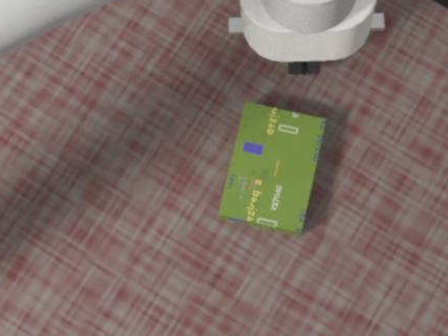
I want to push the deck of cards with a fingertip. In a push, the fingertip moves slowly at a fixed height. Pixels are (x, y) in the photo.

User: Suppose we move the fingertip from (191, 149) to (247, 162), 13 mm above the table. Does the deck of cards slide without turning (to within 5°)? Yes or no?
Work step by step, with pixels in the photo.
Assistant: In the photo, it goes mostly right.
The center of mass is at (273, 168).
The push's line passes through the center of mass.
Pushing right, through the center of mass, slides it with almost no turn.
Answer: Yes
